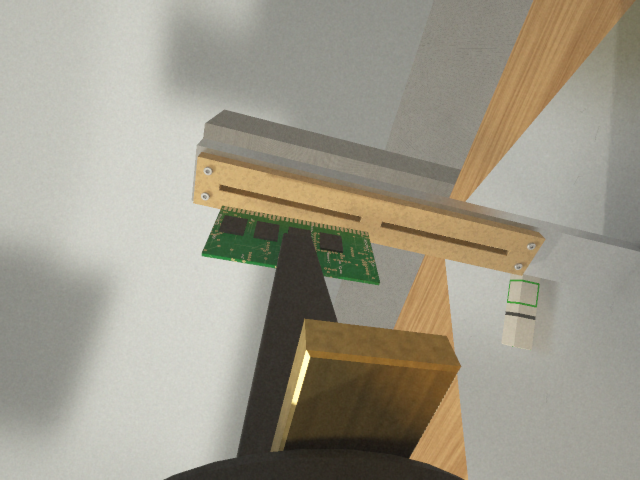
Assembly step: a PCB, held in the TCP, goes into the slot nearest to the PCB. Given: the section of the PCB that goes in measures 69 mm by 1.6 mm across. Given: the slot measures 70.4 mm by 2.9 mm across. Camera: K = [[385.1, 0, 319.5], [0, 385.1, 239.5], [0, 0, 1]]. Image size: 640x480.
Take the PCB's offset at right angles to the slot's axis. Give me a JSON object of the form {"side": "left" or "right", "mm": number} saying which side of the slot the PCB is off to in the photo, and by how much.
{"side": "right", "mm": 3.1}
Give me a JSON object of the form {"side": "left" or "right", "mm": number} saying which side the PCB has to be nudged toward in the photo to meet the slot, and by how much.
{"side": "left", "mm": 3.1}
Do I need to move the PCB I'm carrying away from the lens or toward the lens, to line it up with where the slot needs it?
I need to move it toward the lens.
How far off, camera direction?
2.8 mm too far from the camera.
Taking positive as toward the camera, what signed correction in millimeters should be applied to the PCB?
+2.8 mm
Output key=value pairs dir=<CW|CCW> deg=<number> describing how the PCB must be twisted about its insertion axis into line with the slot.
dir=CW deg=1.9
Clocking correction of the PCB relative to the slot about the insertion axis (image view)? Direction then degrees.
CW 1.9 deg
